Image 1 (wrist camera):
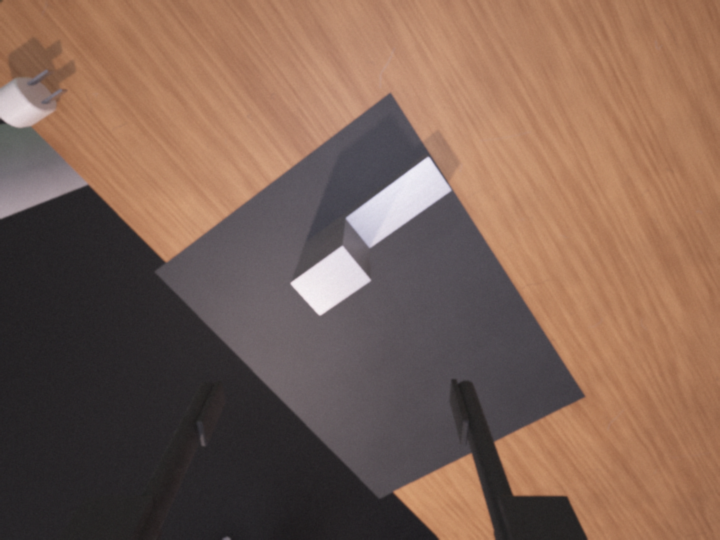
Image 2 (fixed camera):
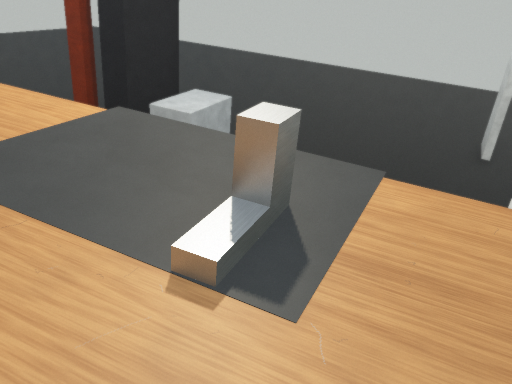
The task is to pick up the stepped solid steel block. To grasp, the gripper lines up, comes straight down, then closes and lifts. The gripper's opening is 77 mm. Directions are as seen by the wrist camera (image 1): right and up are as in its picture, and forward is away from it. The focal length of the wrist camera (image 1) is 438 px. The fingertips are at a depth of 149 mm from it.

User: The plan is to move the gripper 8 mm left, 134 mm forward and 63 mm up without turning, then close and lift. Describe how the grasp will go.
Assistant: It slips out as the fingers close.
